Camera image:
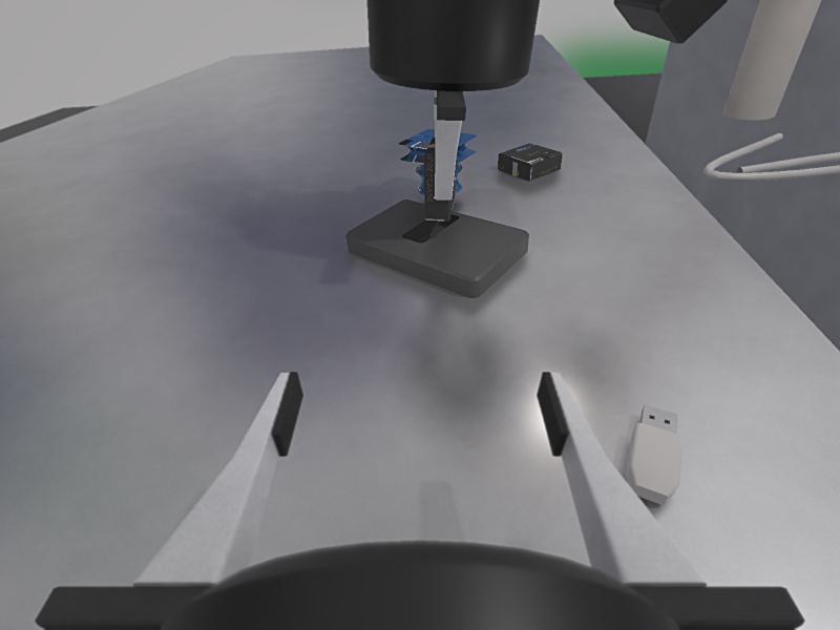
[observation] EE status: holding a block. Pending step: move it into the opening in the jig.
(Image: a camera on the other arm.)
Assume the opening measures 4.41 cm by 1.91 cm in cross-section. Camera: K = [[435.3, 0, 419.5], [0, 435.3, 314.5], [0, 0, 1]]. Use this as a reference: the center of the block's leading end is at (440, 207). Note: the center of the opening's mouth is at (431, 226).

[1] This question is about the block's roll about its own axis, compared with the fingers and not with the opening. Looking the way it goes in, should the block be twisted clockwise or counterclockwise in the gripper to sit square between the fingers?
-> It should be twisted counterclockwise in the gripper.
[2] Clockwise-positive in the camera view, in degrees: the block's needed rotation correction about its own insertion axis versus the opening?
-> 29°
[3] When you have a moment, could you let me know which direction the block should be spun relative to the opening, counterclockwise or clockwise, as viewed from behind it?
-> Clockwise
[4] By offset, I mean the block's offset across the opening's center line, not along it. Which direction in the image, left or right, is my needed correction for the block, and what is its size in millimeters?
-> Left, 7 mm
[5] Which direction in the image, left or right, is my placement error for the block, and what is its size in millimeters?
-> Right, 7 mm
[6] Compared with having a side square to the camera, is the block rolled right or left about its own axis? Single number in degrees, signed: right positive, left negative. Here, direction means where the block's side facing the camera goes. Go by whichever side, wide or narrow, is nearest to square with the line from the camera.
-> -7
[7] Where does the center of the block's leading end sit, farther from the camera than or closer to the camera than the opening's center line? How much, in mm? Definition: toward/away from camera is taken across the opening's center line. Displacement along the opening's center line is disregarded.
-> 0 mm
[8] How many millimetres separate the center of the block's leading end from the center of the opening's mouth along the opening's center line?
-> 13 mm
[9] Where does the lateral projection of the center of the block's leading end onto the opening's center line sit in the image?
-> (430, 207)
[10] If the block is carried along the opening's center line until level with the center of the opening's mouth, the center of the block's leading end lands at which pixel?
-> (441, 226)
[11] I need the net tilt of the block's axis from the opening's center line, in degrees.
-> 3°
